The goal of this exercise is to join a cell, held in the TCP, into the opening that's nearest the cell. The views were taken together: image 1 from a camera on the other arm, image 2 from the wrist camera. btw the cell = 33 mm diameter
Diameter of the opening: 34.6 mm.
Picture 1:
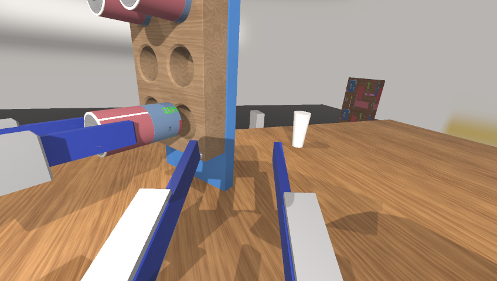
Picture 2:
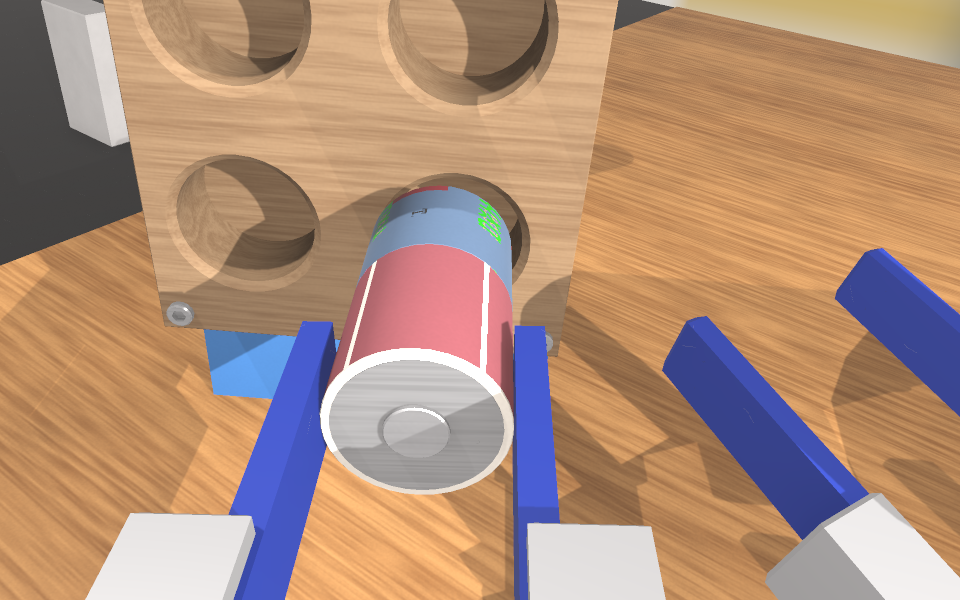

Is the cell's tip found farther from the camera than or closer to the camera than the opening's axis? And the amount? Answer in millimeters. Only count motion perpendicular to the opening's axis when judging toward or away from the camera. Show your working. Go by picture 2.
Picture 2: tip at [441, 248], opening at [453, 243]
Picture 1: tip at [170, 119], opening at [182, 122]
Let g be the gap along the axis, d the offset away from picture 2's camera, and s the offset to the right in picture 2
s ≈ -2.7 mm
In picture 2 it looks 1.5 mm out along the axis: 0.5 g + 0.87 d + 0.01 s = 1.5
In picture 1 it looks 9.3 mm out along the axis: 0.81 g + 0.23 d - 0.53 s = 9.3
Solving: g = 11.0 mm, d = -4.6 mm
Final answer: closer, 4.6 mm
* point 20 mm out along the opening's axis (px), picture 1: [164, 126]
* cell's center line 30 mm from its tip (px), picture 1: [138, 126]
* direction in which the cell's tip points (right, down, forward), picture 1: [0.56, -0.24, 0.79]
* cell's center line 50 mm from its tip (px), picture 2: [422, 387]
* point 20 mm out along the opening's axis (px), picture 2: [448, 287]
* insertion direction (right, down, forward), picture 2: [0.03, -0.56, 0.83]
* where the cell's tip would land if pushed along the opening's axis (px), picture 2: [444, 226]
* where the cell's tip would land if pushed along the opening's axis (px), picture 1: [180, 117]
